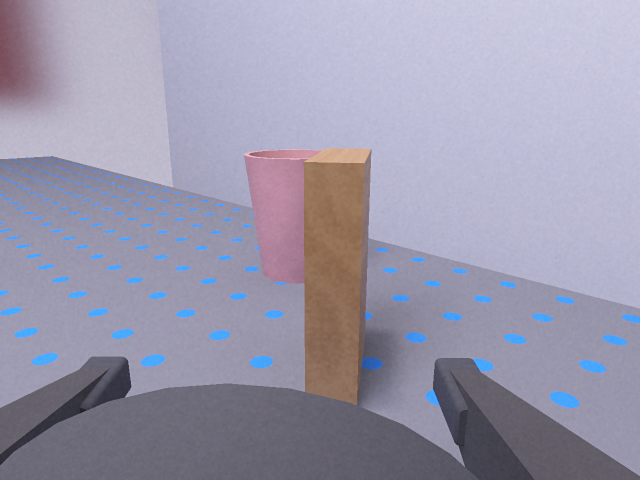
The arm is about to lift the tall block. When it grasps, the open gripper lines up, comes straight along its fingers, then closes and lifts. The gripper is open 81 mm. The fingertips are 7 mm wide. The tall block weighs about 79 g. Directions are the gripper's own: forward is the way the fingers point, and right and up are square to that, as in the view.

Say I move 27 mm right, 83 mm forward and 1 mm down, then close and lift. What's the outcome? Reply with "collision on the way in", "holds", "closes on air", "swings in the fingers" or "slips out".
holds

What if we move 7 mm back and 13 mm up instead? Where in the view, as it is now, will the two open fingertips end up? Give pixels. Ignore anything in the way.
(113, 342) and (443, 343)

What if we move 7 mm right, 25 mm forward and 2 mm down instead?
(183, 336) and (435, 338)
